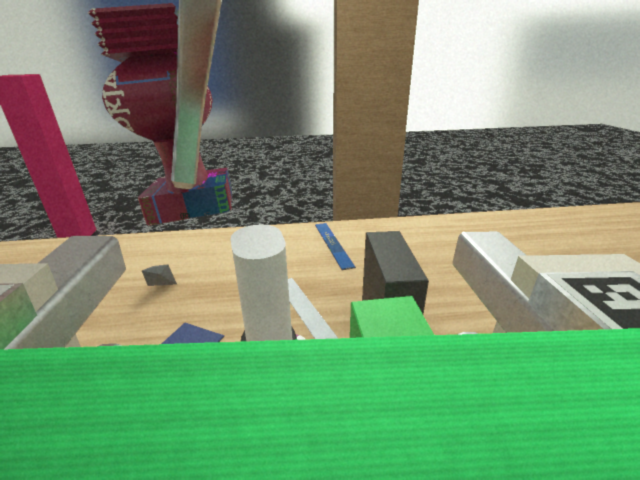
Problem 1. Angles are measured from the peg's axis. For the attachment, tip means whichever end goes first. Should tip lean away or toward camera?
away

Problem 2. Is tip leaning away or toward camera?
toward

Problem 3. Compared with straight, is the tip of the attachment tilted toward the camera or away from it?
The tip is tilted 7.3° toward the camera.

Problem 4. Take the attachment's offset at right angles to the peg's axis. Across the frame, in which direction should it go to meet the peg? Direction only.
right

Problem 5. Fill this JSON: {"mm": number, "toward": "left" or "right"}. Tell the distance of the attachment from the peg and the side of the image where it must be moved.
{"mm": 18.1, "toward": "right"}

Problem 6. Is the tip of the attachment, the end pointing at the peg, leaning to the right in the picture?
Yes

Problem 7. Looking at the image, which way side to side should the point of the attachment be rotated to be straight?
Left

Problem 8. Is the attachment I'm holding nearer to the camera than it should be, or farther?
It's farther than it should be.

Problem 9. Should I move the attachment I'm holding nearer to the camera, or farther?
I should move it nearer.
